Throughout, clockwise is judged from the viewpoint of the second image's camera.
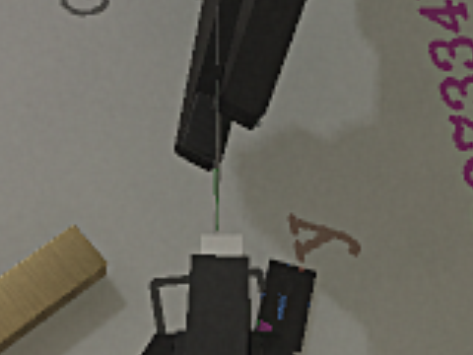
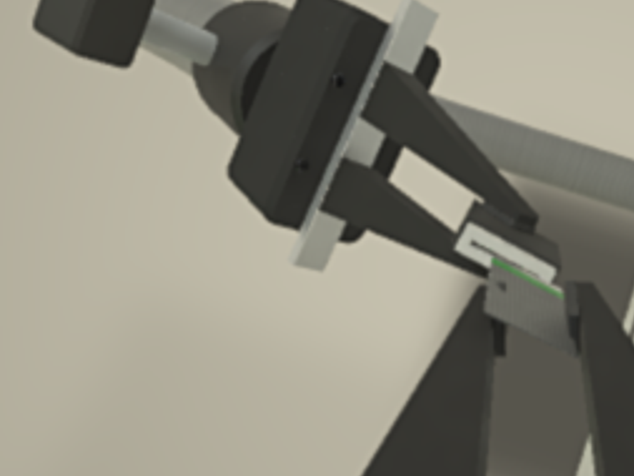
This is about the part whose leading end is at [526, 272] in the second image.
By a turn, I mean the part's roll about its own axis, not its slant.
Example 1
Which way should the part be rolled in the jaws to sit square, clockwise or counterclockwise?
Counterclockwise
